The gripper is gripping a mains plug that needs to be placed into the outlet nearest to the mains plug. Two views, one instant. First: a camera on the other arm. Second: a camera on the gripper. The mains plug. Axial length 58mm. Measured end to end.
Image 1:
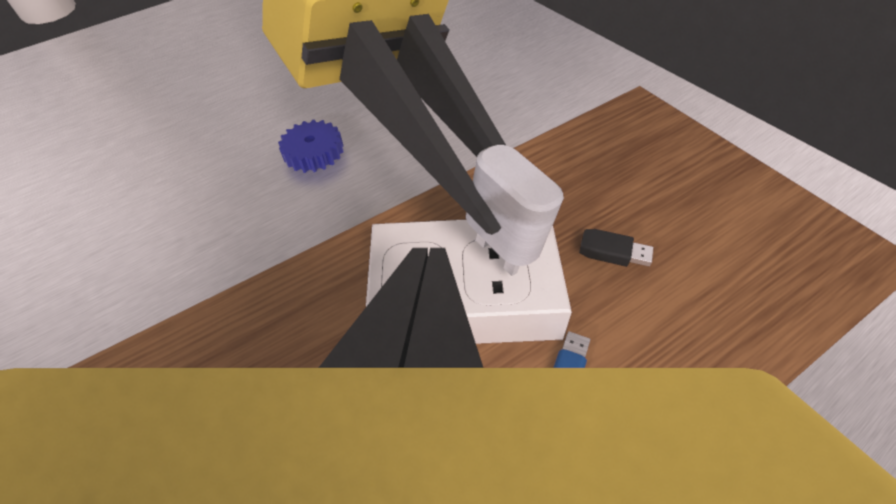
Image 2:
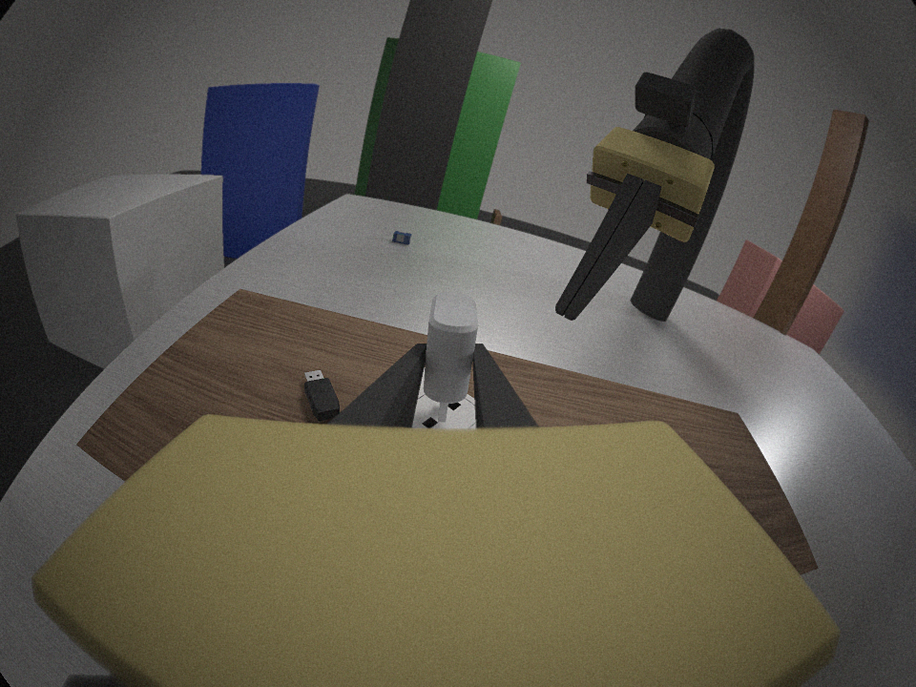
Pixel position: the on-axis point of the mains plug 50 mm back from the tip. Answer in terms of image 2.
(452, 323)
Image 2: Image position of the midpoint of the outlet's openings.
(442, 413)
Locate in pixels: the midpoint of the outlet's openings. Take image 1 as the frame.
(495, 269)
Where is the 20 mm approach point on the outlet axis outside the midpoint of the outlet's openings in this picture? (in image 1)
(497, 246)
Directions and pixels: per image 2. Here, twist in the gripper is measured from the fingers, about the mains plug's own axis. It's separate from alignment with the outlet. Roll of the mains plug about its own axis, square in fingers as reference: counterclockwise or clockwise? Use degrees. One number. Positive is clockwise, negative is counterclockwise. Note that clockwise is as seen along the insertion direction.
-1
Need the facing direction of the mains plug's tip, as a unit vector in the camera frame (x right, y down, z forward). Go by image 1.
[-0.10, 0.62, 0.78]
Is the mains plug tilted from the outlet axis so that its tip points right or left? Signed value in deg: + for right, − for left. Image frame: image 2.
+7
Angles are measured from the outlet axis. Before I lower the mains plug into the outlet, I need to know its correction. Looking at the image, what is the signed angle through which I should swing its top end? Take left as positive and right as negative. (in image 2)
-7°
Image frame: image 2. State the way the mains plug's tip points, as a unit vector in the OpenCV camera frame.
[-0.12, 0.86, 0.49]
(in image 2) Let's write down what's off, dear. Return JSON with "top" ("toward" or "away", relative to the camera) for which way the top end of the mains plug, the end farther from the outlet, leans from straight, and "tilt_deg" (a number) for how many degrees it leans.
{"top": "away", "tilt_deg": 3}
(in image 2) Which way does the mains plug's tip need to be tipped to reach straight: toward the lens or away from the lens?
Away from the lens, by 3°.
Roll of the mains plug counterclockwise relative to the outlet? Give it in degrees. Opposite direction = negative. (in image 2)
+36
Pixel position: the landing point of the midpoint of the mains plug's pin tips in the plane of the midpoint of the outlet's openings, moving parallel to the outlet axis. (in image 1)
(495, 266)
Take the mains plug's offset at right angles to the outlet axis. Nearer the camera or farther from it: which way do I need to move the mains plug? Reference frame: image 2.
Farther from it.
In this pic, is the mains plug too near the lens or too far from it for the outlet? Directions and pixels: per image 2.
Too near
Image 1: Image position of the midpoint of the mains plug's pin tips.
(495, 256)
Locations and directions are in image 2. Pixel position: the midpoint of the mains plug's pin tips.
(442, 405)
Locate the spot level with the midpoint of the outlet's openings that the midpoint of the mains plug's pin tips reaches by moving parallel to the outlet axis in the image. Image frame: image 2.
(439, 415)
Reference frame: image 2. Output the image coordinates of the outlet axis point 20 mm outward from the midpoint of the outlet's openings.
(449, 387)
